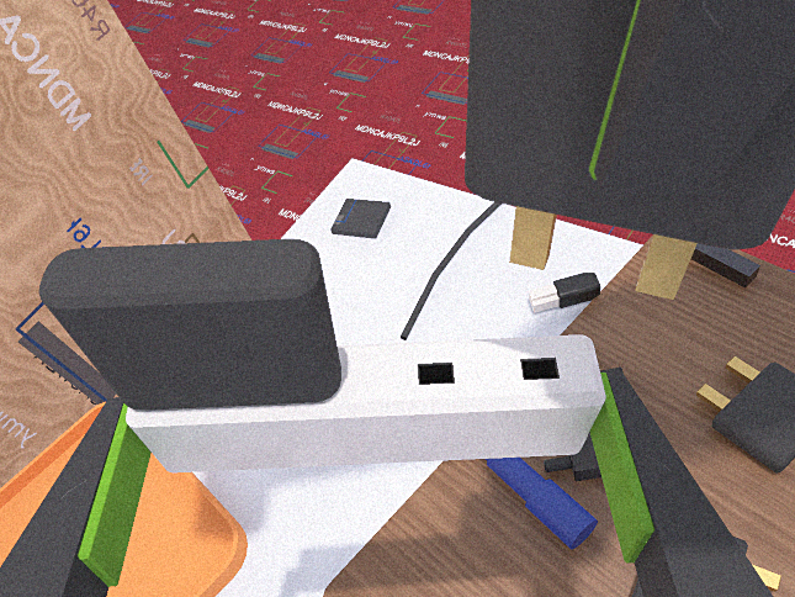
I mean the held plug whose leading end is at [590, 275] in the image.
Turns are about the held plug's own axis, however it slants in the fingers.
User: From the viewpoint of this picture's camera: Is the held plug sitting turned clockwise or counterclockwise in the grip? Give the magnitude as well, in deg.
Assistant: Clockwise, 24°
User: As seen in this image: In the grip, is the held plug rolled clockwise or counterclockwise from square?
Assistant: Clockwise
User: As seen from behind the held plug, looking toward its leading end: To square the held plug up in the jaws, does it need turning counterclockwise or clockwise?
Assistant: Counterclockwise
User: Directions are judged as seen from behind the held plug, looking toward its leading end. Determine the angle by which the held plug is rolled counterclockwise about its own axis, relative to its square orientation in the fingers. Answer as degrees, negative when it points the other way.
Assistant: -24
